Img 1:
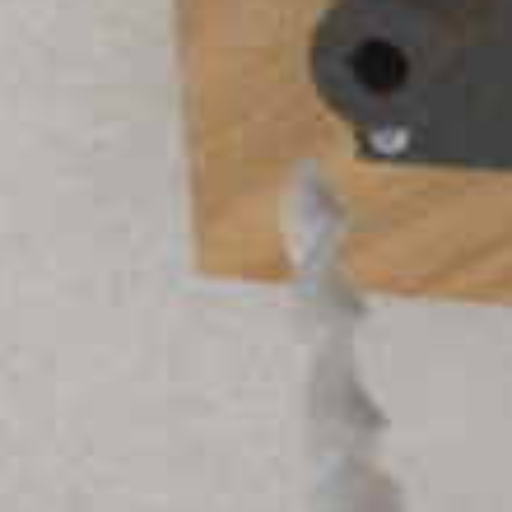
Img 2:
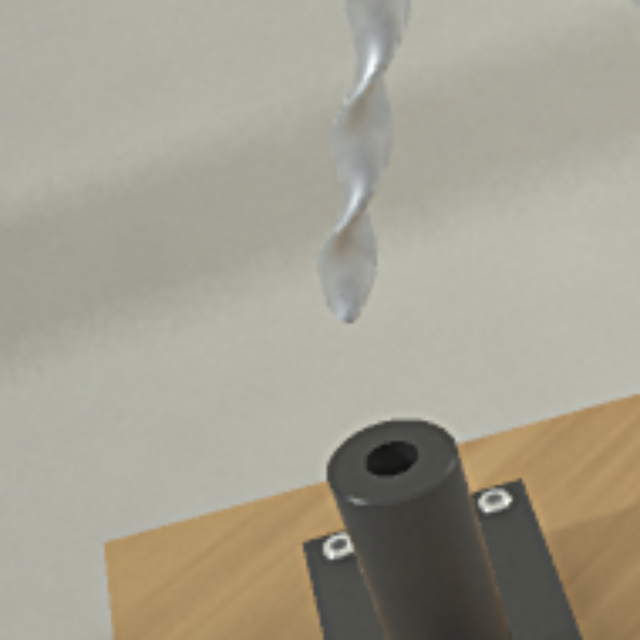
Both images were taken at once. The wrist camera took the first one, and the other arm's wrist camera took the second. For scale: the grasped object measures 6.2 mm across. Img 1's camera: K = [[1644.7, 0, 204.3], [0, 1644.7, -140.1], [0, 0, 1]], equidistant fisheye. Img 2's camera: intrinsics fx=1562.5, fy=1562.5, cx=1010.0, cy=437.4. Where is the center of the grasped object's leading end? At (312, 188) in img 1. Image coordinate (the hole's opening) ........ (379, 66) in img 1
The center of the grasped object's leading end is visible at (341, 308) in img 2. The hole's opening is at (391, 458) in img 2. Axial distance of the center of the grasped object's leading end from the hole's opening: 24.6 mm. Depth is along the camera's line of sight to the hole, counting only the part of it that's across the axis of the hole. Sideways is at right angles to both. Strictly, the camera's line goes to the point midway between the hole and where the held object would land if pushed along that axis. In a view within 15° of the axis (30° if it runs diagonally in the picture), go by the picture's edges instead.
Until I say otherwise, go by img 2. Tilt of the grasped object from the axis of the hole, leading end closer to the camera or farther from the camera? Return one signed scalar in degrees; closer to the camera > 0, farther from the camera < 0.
1
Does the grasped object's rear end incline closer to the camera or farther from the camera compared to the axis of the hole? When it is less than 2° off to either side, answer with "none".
none
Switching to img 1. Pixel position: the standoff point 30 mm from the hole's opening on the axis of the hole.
(295, 204)
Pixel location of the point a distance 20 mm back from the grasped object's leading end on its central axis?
(328, 298)
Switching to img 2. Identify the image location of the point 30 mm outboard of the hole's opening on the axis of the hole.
(327, 263)
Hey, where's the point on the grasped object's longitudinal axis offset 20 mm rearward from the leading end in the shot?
(360, 150)
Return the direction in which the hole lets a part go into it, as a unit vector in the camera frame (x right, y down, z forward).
[-0.03, 0.73, 0.68]
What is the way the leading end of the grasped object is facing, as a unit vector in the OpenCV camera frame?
[-0.32, 0.80, 0.51]
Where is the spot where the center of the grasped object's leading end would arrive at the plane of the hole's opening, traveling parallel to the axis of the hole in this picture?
(392, 465)
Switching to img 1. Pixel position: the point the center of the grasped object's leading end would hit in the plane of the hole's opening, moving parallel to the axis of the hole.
(378, 77)
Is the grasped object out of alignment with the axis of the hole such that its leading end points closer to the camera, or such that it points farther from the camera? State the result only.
Farther
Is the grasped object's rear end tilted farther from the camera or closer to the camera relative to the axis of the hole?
Closer
